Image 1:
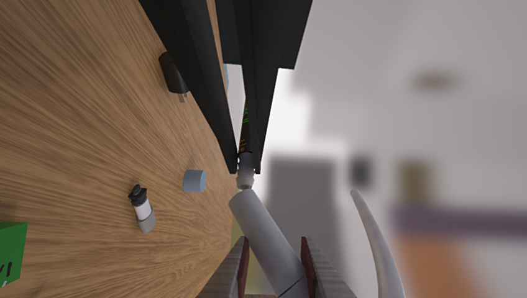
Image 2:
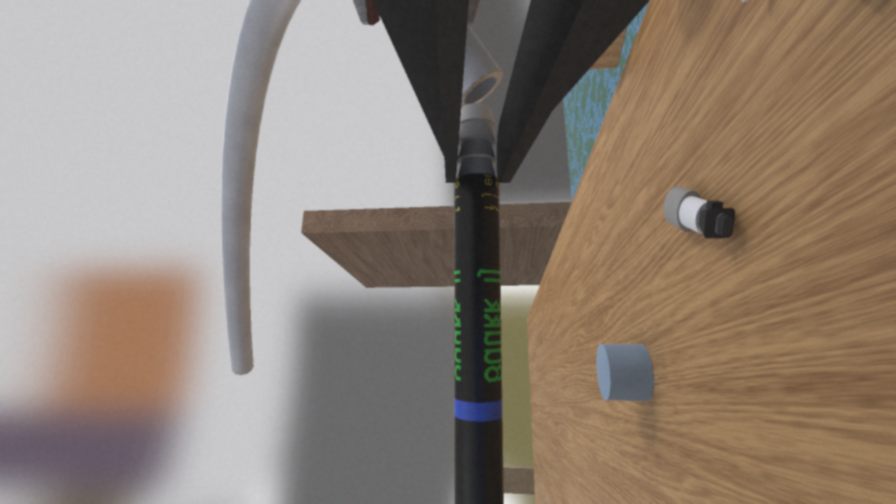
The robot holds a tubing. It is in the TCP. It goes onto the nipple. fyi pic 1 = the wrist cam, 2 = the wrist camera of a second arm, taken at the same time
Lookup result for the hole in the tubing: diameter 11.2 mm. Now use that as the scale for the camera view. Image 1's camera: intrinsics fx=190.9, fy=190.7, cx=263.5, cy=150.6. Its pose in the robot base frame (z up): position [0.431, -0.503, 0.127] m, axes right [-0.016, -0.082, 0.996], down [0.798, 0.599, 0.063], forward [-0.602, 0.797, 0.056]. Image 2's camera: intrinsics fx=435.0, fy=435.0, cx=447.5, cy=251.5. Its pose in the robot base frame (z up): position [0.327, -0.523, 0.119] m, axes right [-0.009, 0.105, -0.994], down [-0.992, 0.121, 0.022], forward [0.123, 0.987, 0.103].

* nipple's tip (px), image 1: [244, 187]
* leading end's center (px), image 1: [241, 198]
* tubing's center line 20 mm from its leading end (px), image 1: [260, 230]
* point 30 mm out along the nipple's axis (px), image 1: [238, 245]
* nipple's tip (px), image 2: [476, 109]
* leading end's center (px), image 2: [480, 91]
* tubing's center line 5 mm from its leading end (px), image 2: [470, 77]
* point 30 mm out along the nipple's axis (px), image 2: [475, 12]
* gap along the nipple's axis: 6.1 mm
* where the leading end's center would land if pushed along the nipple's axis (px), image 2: [480, 111]
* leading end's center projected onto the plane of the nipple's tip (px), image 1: [242, 187]
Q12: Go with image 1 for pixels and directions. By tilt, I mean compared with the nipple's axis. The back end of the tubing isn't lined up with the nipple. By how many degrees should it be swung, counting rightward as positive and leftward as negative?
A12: -33.1°
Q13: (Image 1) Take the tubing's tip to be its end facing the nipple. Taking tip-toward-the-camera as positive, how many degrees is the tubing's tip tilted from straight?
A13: -6.6 degrees
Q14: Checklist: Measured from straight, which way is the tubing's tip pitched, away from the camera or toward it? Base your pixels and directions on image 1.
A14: The tip is pitched 6.6° away from the camera.
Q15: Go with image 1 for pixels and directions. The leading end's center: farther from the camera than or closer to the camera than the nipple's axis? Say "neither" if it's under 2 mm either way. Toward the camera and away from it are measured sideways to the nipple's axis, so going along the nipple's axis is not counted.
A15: neither
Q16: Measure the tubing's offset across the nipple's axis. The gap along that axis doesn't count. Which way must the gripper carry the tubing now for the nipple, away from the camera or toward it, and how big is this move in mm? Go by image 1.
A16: Toward the camera, 1.2 mm.
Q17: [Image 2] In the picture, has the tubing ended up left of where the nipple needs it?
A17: No
